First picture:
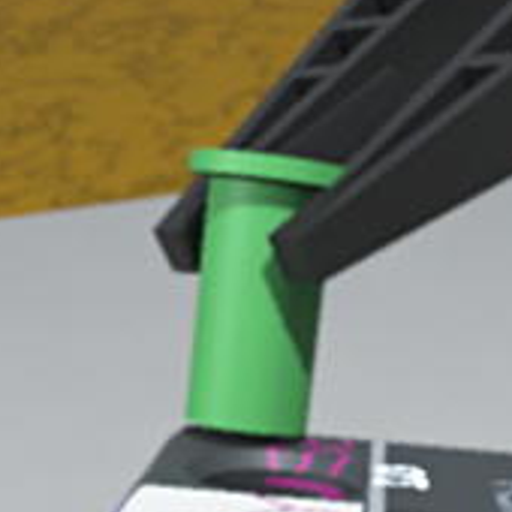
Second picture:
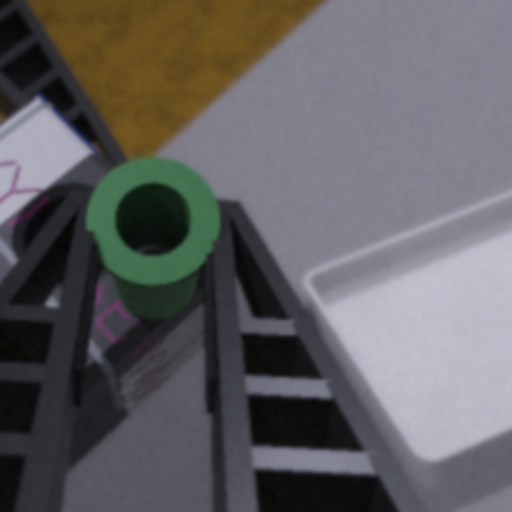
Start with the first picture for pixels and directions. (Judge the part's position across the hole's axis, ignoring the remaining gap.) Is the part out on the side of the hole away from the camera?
Yes
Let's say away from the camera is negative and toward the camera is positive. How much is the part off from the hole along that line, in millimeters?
-15.2 mm
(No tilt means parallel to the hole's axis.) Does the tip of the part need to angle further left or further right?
Further right
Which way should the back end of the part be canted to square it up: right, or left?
It should be canted left.
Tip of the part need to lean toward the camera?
No
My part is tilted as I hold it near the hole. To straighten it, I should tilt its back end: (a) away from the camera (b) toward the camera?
b
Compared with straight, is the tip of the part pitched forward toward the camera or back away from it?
The tip is pitched forward toward the camera.
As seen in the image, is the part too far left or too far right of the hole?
Too far left
